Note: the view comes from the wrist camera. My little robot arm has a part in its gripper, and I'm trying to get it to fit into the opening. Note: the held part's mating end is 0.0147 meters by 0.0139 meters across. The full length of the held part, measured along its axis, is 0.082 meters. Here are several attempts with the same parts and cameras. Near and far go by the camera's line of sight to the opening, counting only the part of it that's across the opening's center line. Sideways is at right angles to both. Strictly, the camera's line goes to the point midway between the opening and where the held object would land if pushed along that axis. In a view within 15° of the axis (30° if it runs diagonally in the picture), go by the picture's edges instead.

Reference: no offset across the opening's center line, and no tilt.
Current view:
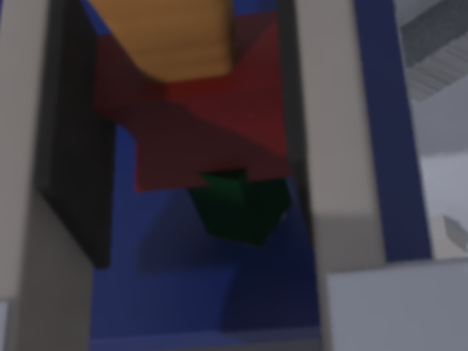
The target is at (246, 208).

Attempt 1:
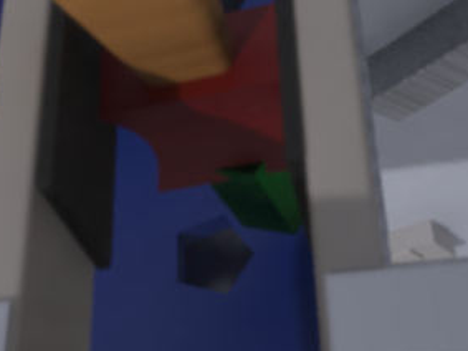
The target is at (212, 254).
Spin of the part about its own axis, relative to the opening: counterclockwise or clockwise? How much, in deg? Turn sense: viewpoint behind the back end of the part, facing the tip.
0°
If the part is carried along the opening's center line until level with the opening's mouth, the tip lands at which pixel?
(290, 227)
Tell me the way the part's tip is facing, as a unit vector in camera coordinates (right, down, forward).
[0.36, 0.49, 0.79]

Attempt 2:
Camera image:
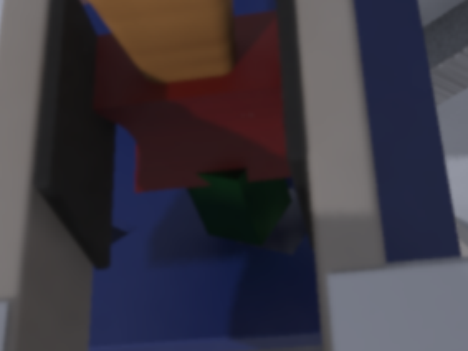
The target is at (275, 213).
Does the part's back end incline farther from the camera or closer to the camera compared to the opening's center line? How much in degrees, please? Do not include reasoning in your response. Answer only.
0°
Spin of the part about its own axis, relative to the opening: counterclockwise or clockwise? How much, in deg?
0°
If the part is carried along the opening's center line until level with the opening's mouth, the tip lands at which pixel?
(248, 214)
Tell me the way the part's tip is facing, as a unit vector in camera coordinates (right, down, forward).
[0.23, 0.54, 0.81]
